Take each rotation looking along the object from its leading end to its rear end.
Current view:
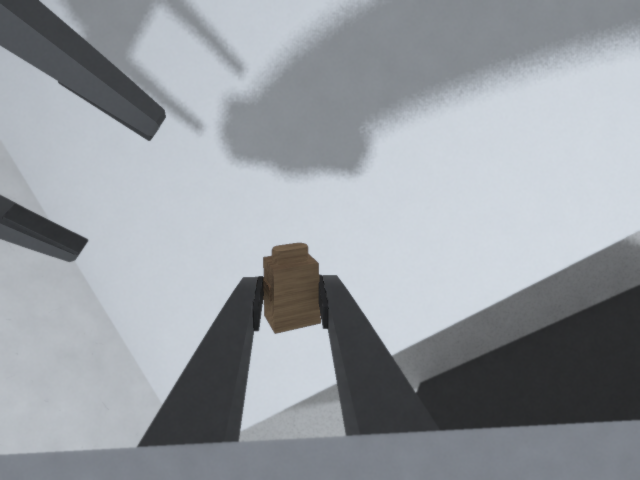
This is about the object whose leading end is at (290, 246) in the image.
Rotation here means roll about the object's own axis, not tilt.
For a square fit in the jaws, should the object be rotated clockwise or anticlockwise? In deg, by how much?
Clockwise, 19°
